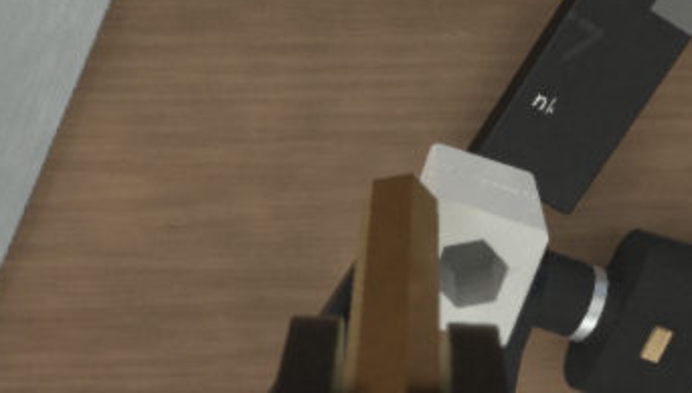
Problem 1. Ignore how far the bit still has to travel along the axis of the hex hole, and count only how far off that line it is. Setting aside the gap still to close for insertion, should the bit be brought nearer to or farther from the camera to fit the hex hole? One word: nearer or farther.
farther

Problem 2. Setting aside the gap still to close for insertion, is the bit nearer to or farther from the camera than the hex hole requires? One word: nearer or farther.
nearer

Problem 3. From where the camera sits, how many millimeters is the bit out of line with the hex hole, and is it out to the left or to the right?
9 mm, to the left

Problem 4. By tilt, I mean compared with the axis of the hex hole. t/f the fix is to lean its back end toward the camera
true
